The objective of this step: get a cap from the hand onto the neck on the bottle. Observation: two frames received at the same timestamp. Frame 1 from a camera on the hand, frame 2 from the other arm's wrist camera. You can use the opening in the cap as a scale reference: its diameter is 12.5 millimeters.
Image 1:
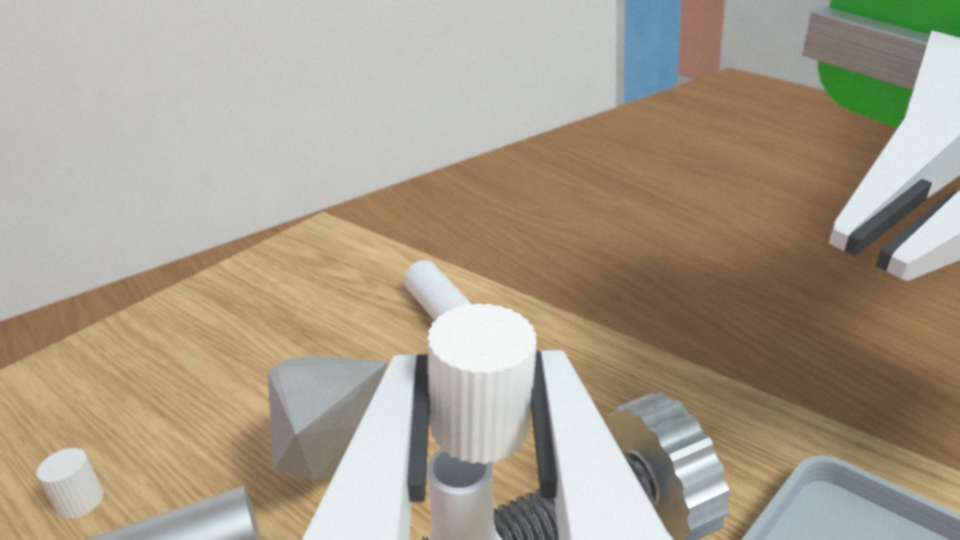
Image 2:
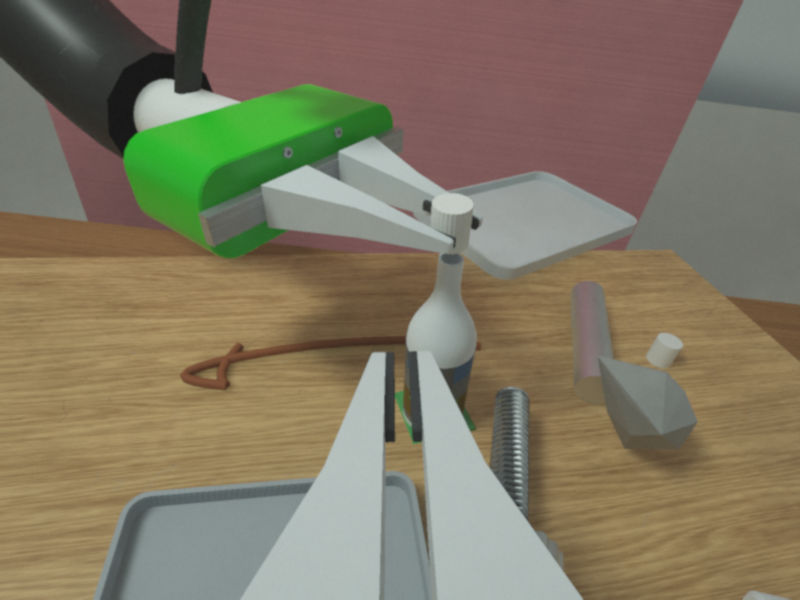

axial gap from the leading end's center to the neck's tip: 10.3 mm
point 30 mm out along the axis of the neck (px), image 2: (458, 199)

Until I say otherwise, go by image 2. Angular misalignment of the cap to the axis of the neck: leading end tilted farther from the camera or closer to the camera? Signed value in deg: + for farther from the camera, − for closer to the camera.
2
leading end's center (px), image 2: (449, 242)
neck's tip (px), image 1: (459, 466)
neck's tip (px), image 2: (451, 258)
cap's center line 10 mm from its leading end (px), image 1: (480, 381)
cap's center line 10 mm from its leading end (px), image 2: (450, 223)
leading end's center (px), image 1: (479, 425)

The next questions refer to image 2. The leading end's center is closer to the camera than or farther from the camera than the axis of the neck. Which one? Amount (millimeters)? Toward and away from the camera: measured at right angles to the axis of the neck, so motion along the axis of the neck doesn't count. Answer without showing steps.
3.3 mm closer
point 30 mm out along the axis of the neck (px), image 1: (453, 336)
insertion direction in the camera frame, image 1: [0.02, 0.84, 0.55]
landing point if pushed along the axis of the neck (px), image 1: (480, 465)
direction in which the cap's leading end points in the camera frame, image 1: [-0.02, 0.84, 0.55]
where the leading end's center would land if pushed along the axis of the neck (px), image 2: (446, 261)

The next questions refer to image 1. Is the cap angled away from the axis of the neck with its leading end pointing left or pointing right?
left

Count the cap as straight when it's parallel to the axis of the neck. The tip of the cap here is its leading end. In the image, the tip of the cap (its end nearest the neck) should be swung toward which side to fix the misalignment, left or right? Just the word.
right
